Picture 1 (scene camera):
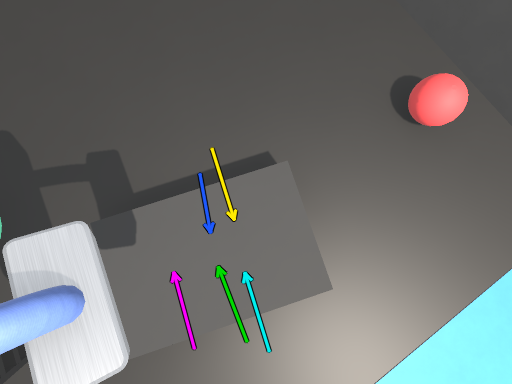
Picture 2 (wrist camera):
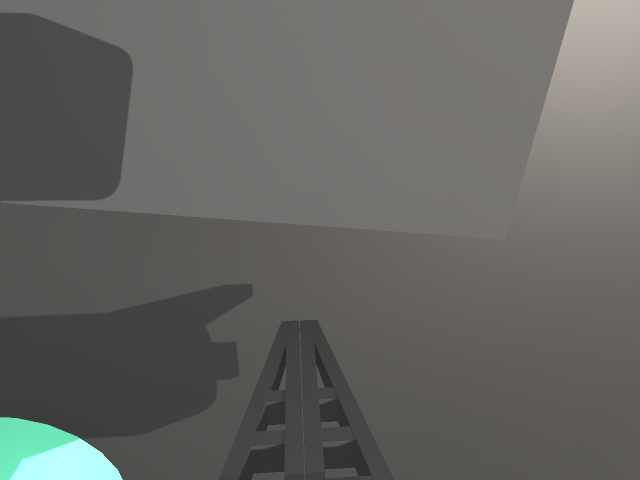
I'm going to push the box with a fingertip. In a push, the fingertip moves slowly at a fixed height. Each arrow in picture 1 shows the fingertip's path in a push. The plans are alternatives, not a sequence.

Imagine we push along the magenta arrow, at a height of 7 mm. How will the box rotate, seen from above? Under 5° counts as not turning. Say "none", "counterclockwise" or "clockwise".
clockwise

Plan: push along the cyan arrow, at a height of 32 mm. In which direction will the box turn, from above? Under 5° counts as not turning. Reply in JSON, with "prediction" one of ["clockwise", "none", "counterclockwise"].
{"prediction": "counterclockwise"}
